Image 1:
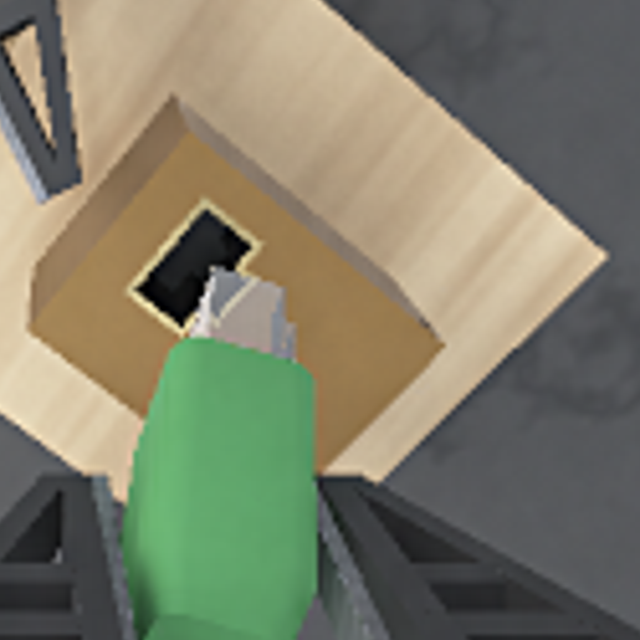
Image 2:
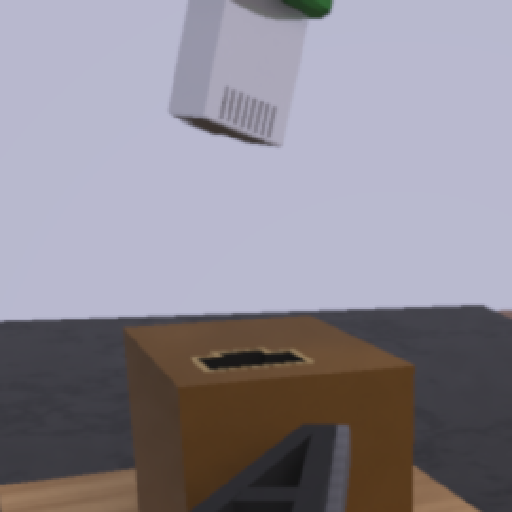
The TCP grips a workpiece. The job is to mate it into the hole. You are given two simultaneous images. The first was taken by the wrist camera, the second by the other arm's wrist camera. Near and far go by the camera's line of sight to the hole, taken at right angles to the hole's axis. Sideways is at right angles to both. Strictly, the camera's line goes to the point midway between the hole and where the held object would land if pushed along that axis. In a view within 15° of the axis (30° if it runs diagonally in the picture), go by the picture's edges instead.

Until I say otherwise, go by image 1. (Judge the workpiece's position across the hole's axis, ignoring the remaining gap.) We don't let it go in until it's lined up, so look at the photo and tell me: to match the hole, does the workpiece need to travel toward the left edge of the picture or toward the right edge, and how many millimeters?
Toward the left edge, 1.6 mm
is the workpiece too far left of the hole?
no
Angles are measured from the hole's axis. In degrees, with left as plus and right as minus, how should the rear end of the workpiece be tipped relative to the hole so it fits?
-11°
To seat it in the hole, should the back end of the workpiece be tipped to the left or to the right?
right
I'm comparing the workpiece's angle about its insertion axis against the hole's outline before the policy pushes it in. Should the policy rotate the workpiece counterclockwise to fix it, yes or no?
No.
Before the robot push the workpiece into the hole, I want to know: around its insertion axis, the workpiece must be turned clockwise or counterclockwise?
Clockwise
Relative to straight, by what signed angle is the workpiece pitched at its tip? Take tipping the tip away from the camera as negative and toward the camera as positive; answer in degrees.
+10°
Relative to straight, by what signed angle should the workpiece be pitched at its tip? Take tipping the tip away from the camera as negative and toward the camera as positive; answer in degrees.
-10°
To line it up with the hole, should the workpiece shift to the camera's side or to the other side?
the other side
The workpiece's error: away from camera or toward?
Toward the camera.
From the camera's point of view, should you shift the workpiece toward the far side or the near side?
The far side
